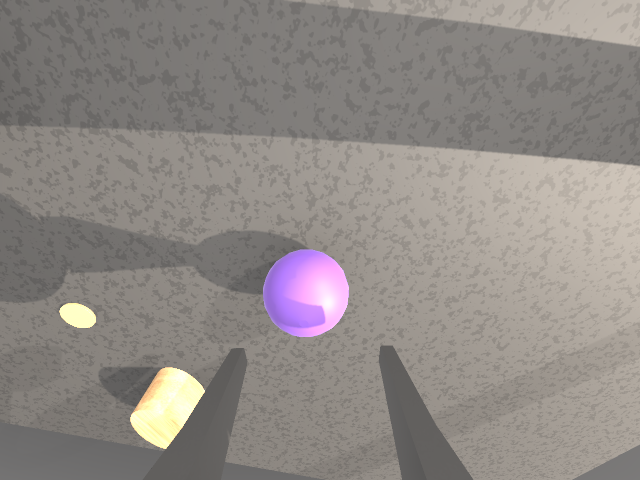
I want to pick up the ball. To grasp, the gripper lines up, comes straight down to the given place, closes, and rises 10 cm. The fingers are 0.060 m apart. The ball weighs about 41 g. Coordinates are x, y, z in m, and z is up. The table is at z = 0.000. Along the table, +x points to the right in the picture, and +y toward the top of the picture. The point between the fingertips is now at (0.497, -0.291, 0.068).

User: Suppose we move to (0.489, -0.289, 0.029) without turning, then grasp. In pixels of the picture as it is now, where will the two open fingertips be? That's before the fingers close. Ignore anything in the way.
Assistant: (250, 294) and (352, 291)

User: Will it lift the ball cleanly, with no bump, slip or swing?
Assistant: Yes
